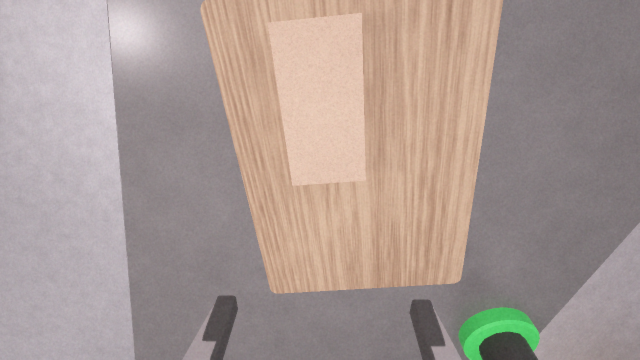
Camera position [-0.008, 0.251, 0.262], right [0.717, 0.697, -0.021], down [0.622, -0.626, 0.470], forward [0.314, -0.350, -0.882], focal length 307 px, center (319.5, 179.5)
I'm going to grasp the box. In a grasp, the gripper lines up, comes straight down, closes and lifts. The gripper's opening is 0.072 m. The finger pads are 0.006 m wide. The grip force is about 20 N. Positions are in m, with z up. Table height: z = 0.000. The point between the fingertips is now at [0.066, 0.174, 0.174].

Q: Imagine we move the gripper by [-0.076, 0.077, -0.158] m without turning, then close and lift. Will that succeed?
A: No.

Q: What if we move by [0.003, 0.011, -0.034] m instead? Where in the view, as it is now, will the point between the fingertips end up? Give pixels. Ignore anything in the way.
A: [343, 240]

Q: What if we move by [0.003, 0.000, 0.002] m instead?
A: [328, 312]

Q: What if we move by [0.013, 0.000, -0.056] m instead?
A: [339, 236]
